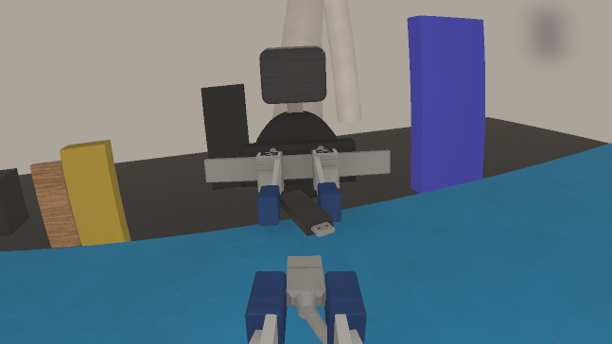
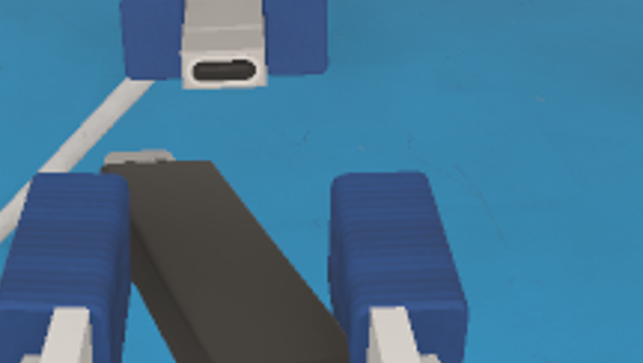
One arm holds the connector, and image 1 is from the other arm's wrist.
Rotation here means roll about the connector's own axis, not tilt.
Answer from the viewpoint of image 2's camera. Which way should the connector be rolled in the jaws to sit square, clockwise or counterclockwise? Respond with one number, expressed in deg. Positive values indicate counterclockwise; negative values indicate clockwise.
+6
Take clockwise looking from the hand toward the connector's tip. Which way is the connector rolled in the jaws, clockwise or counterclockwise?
Clockwise
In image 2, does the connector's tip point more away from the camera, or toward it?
Away
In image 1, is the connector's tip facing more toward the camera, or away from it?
Toward
